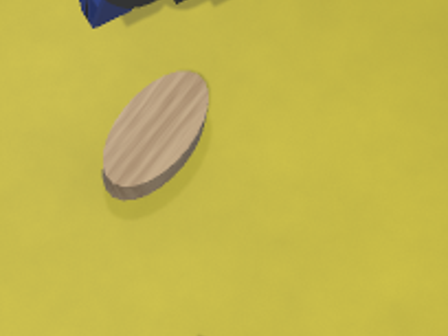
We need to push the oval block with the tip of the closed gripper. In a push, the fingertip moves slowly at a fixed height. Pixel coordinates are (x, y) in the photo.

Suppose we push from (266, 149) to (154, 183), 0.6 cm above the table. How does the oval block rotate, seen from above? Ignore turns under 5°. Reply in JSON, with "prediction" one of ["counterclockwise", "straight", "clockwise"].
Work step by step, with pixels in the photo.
In the photo, it goes mostly left.
The center of mass is at (155, 135).
The push's line passes below the center of mass.
Pushing left, below the center of mass, turns it clockwise.
Answer: {"prediction": "clockwise"}
